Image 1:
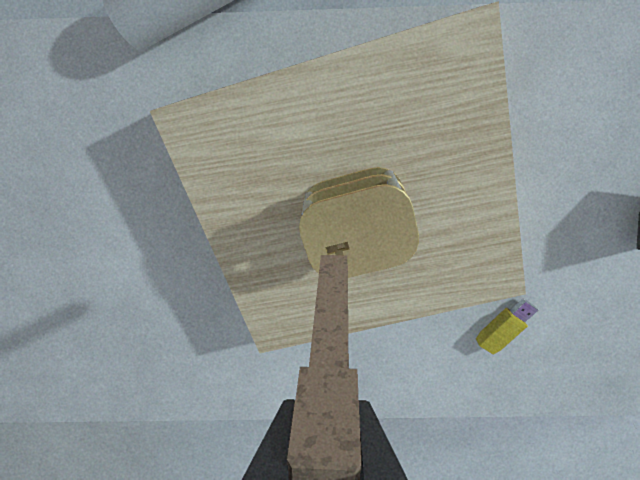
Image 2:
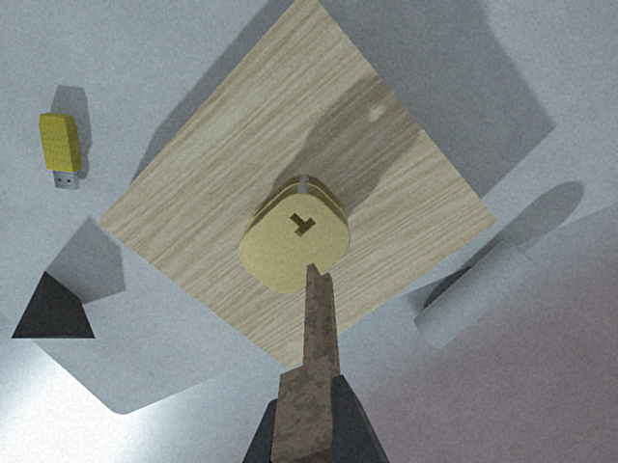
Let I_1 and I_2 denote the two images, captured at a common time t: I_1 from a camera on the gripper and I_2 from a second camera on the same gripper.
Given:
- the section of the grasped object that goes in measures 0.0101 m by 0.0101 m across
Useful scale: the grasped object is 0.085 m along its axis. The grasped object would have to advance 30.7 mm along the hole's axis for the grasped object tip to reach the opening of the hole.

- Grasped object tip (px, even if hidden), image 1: [334, 265]
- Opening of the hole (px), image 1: [339, 254]
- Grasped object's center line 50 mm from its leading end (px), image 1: [329, 360]
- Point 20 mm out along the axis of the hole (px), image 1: [340, 276]
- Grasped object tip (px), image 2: [315, 273]
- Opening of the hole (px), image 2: [300, 222]
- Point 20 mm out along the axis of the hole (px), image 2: [298, 242]
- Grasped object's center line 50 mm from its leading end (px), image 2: [316, 358]
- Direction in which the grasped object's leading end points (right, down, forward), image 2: [0.00, -0.39, 0.92]
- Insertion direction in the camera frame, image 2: [0.01, -0.43, 0.90]
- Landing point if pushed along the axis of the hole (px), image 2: [316, 239]
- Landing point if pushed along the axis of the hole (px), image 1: [333, 232]
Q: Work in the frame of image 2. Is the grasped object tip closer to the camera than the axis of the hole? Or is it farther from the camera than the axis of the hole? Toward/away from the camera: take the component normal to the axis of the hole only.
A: Farther
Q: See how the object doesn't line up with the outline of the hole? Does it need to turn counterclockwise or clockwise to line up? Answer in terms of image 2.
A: counterclockwise
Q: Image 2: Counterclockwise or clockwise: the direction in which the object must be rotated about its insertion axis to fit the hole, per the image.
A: counterclockwise
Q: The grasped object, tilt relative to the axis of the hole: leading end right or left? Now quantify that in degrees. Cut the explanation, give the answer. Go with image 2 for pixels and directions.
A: 0 deg
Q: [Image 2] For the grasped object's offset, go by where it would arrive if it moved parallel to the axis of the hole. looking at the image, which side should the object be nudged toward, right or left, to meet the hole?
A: left
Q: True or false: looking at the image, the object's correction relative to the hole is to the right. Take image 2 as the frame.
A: False
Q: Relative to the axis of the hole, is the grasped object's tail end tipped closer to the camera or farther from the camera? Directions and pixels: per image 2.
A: Closer
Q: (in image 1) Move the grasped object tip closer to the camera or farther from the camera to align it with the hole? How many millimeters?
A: Farther, 11 mm
